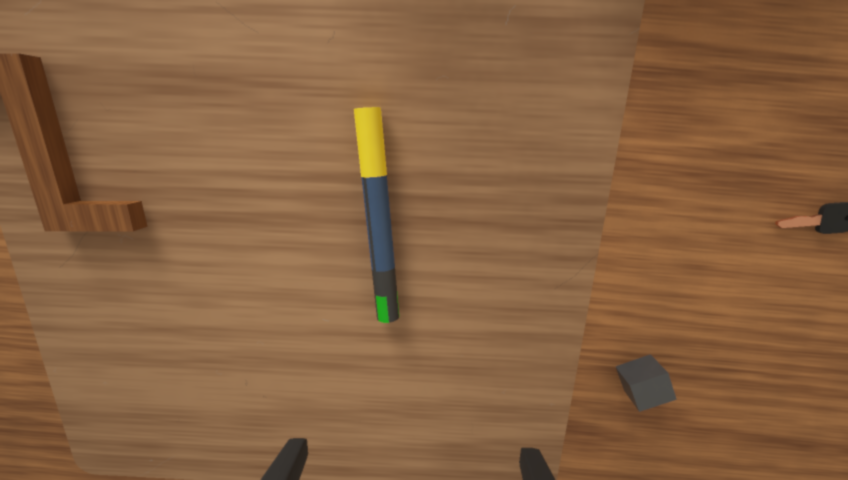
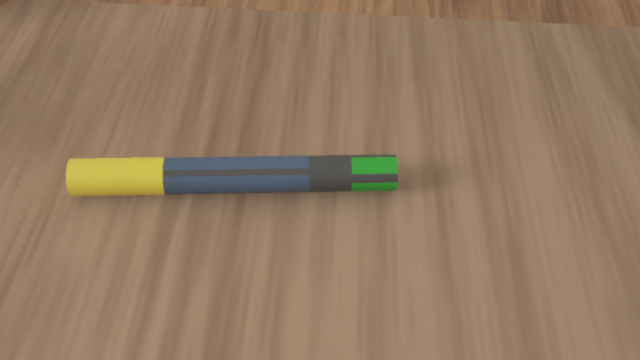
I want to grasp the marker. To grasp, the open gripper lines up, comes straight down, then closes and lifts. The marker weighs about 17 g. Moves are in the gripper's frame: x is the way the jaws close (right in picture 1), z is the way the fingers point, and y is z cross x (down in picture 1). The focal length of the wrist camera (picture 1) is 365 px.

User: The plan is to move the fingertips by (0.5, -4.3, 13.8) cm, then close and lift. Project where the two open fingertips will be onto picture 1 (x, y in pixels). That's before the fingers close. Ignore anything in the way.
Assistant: (380, 220) and (487, 223)

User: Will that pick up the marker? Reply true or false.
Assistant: false

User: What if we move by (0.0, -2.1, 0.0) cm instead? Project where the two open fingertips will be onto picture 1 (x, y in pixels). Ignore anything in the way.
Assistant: (303, 392) and (526, 401)

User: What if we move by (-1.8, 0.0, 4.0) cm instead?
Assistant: (296, 368) and (457, 374)

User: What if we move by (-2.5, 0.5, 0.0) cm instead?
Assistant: (235, 454) and (443, 463)

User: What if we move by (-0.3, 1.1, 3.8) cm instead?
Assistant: (330, 394) and (490, 400)
